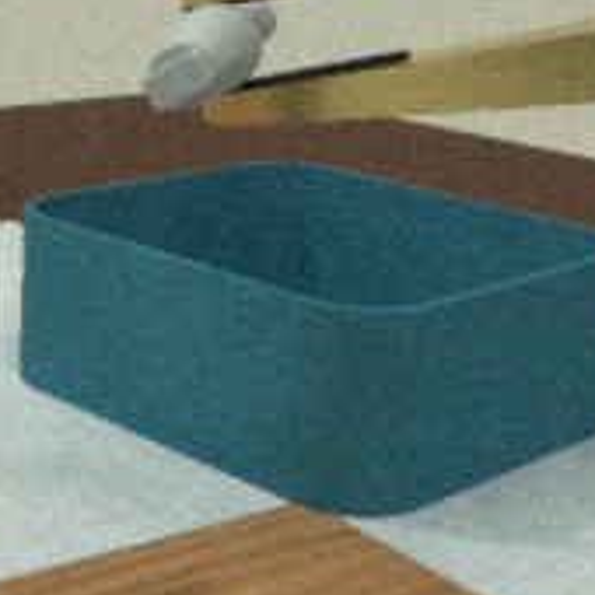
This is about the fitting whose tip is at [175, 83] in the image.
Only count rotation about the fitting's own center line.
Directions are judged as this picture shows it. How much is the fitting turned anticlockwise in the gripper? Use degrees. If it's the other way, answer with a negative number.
+18
